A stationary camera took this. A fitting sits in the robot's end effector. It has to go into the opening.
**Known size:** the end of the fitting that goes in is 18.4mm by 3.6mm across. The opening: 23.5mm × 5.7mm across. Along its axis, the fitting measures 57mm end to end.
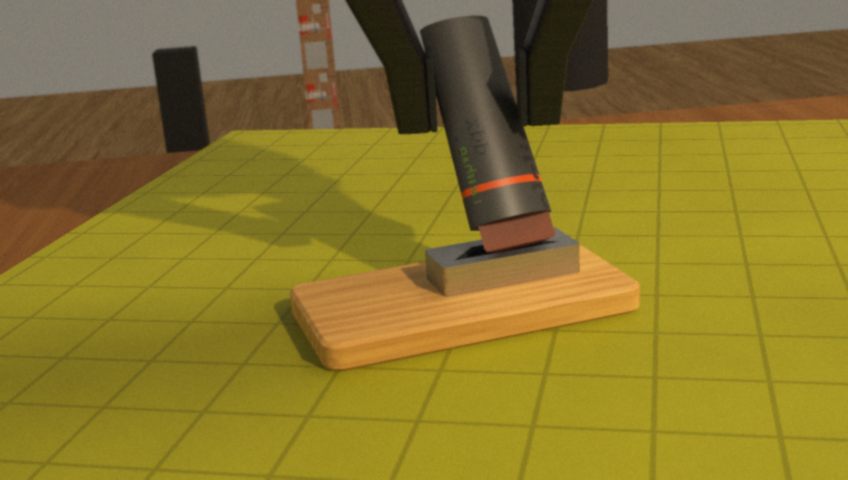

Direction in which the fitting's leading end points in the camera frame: [0.26, 0.95, -0.17]
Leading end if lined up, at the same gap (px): (501, 242)
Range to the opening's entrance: 25.6 cm
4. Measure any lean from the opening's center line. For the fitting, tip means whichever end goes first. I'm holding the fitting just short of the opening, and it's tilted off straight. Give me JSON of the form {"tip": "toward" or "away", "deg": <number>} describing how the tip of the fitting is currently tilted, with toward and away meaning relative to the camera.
{"tip": "toward", "deg": 28}
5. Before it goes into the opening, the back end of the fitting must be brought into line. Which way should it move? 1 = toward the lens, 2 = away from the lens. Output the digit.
1
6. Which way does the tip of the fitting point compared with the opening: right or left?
Right
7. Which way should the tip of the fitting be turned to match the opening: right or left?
Left
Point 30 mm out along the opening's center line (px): (495, 123)
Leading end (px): (518, 245)
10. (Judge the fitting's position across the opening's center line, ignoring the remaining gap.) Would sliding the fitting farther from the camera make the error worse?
No
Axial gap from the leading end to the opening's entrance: 1.1 mm
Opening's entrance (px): (501, 246)
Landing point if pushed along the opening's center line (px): (518, 250)
